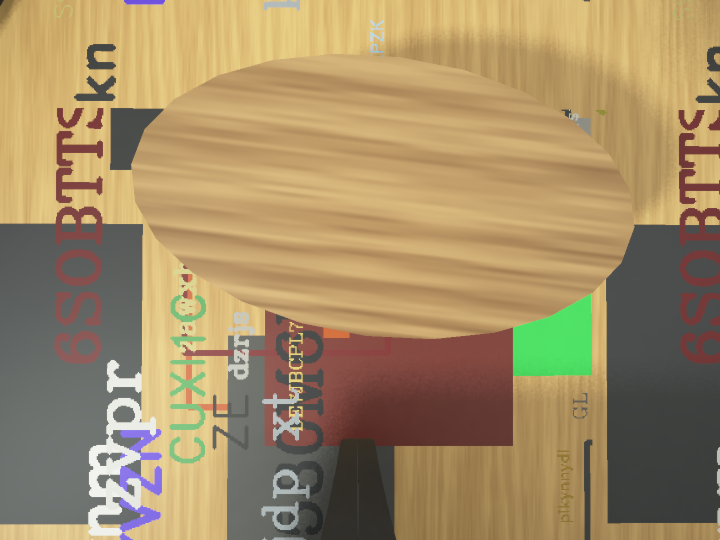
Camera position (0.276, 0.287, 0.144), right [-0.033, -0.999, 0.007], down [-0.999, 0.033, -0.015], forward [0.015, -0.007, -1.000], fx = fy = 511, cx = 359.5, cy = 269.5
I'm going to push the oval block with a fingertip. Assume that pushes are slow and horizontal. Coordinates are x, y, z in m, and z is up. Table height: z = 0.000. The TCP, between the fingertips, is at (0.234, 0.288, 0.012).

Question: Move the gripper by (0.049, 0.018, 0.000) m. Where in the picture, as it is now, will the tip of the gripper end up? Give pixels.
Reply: (282, 257)

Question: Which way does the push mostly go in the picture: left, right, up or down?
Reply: up

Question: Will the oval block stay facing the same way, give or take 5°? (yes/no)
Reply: no
